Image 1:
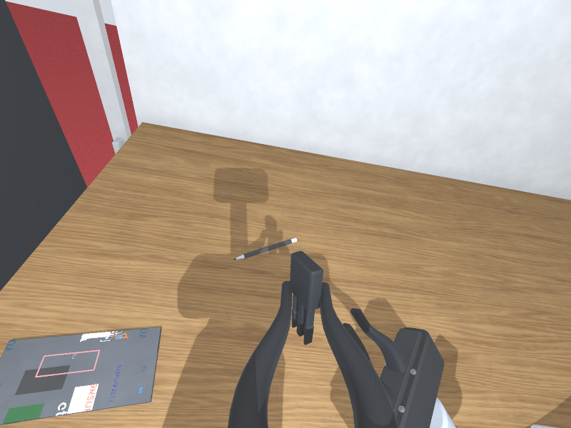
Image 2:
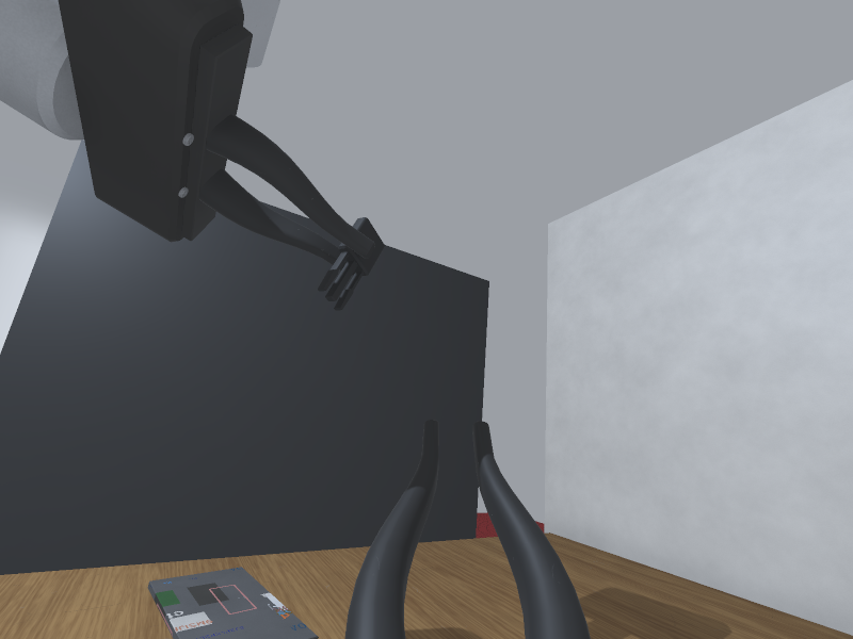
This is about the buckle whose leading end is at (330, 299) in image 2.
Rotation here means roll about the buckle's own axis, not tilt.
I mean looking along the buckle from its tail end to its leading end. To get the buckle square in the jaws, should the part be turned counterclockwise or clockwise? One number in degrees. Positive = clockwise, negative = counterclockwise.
31
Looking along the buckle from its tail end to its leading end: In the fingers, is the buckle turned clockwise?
No
